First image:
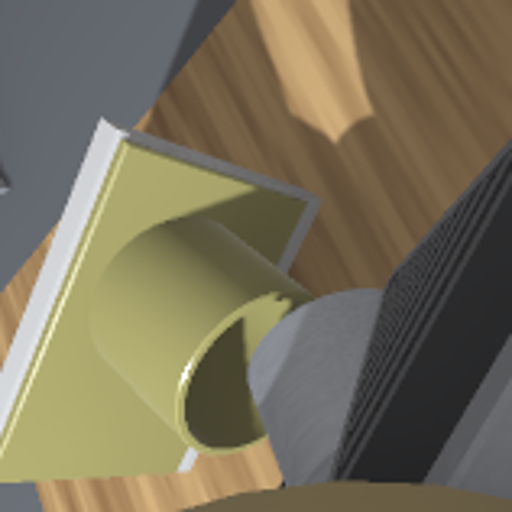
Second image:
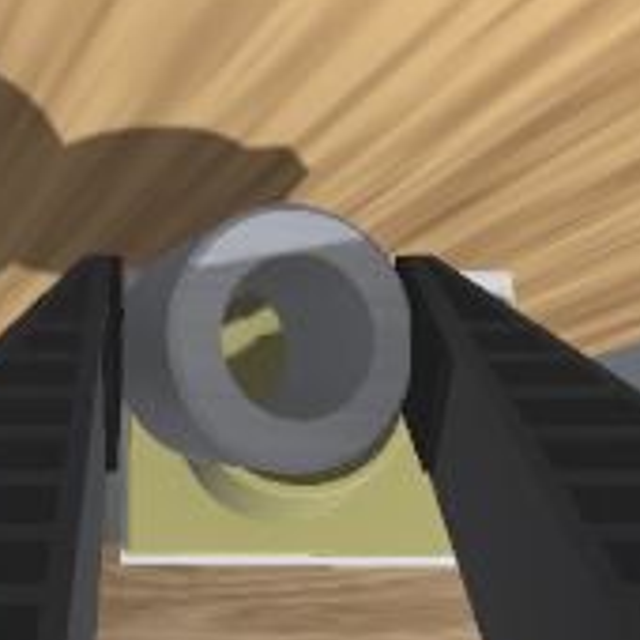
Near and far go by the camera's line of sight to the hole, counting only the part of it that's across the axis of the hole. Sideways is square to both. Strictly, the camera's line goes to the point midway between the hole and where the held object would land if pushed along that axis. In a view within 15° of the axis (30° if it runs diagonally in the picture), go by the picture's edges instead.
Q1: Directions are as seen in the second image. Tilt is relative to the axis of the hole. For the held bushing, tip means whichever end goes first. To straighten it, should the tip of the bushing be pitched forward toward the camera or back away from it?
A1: The tip should be pitched forward toward the camera.
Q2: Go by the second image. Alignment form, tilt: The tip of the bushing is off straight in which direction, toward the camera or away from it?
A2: The tip is off straight by 7° away from the camera.
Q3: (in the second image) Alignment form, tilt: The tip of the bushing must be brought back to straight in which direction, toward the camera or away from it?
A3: The tip must be brought back 7° toward the camera.
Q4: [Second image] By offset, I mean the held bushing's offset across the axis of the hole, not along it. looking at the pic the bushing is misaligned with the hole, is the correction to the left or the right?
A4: to the right
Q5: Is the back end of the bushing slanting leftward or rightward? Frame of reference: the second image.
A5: It slants rightward.
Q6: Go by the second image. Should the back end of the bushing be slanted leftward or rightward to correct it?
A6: It should be slanted leftward.
